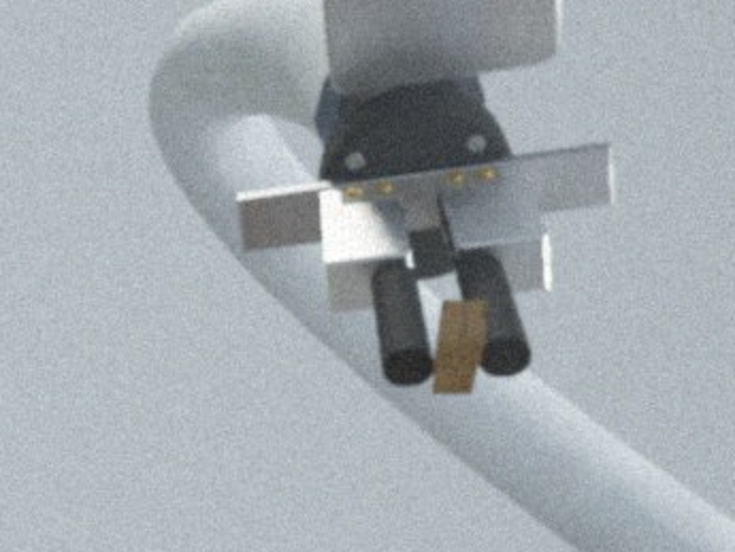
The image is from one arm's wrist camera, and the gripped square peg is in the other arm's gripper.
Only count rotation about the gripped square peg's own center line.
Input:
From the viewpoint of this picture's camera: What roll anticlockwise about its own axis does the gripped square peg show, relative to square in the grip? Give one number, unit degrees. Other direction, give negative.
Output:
-7
